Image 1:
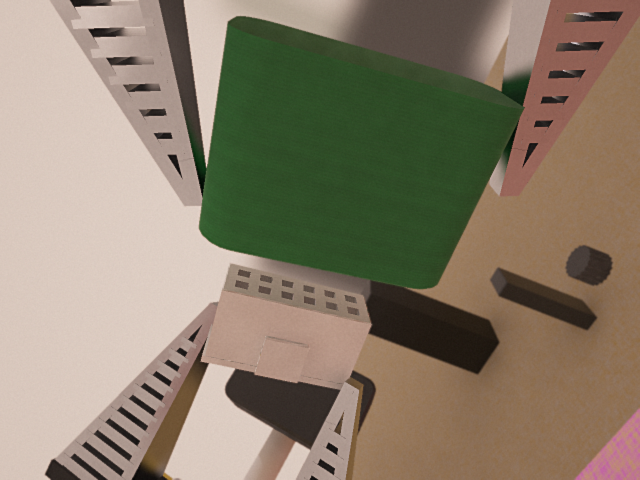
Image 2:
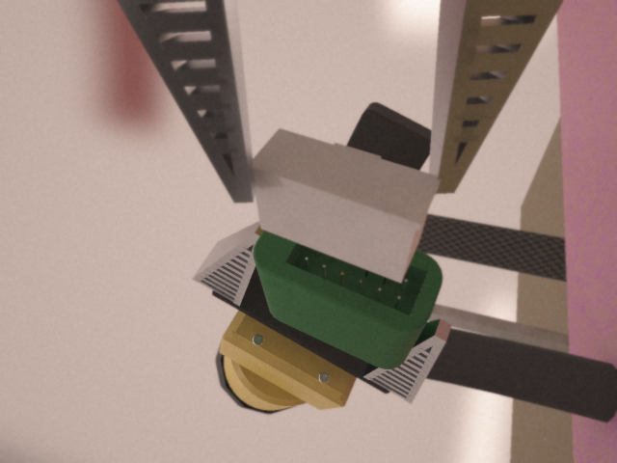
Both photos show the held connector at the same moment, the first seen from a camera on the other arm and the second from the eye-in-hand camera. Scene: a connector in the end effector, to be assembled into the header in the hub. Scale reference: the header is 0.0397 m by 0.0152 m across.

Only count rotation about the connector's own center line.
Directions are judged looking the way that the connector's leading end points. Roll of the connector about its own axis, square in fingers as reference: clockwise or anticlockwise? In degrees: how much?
28.2° clockwise
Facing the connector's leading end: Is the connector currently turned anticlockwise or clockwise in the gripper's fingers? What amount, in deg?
28.2° anticlockwise
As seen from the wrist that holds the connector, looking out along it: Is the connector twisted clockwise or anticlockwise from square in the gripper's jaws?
clockwise
